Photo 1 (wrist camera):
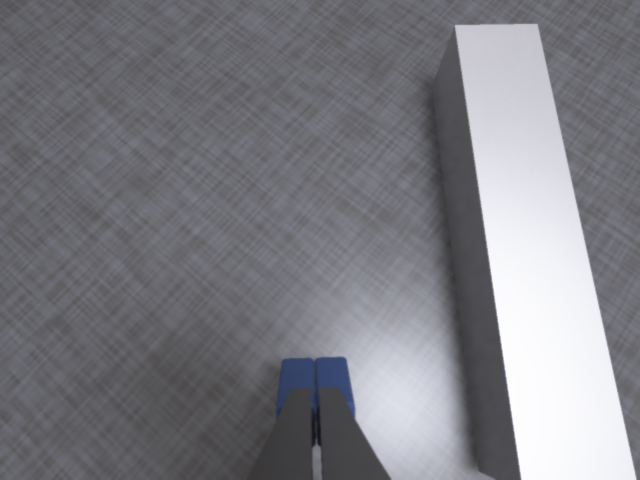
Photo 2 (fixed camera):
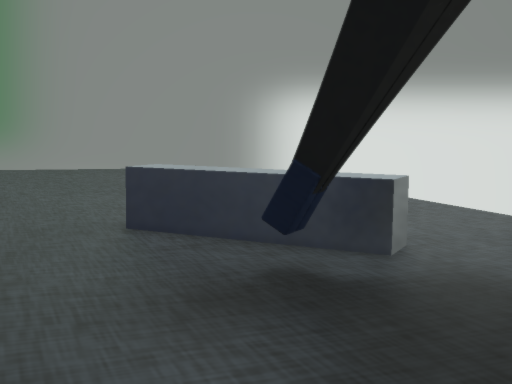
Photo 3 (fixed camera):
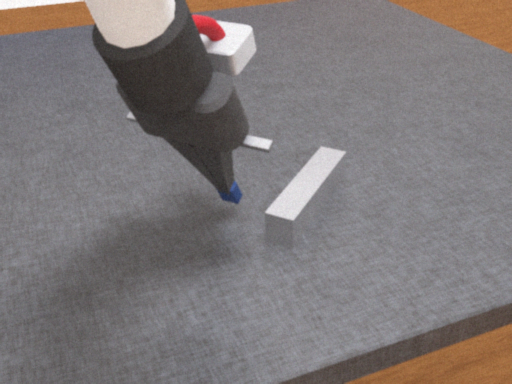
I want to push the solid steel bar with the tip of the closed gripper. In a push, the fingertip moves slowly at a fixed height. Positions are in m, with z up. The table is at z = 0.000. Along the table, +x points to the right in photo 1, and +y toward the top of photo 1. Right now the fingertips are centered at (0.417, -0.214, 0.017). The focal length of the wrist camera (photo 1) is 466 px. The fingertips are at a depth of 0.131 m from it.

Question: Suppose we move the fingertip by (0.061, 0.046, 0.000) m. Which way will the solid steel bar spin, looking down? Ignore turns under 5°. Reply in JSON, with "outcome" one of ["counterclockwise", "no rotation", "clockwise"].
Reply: {"outcome": "no rotation"}
